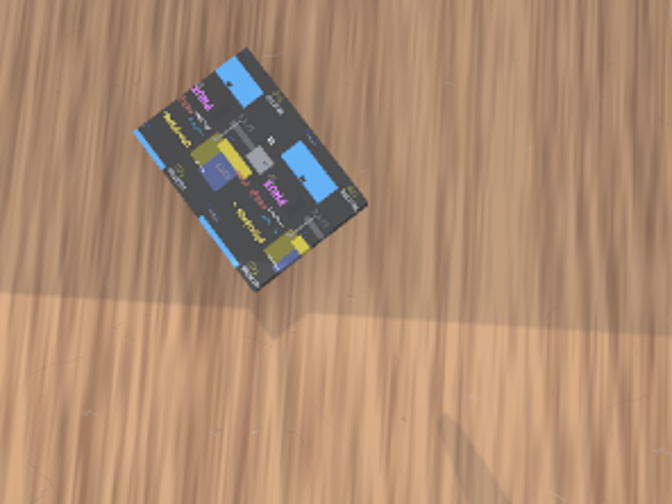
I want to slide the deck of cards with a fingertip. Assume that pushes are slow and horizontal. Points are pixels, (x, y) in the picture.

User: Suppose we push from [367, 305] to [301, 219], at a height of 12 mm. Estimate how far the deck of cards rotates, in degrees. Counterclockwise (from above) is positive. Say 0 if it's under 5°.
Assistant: 0
